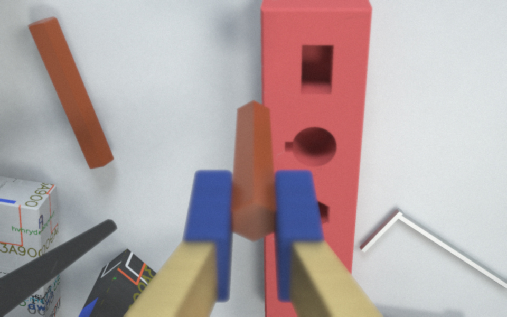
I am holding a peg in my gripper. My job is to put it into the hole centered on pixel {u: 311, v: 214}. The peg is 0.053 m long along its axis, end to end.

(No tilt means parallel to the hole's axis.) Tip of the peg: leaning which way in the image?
Left
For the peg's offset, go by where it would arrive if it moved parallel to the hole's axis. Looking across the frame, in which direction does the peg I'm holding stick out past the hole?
To the left.
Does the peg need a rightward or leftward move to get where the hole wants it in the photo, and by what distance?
Rightward, 20 mm
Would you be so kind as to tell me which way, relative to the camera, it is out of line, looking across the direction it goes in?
Toward the camera
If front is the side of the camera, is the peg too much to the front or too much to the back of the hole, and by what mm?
Too much to the front, 40 mm.
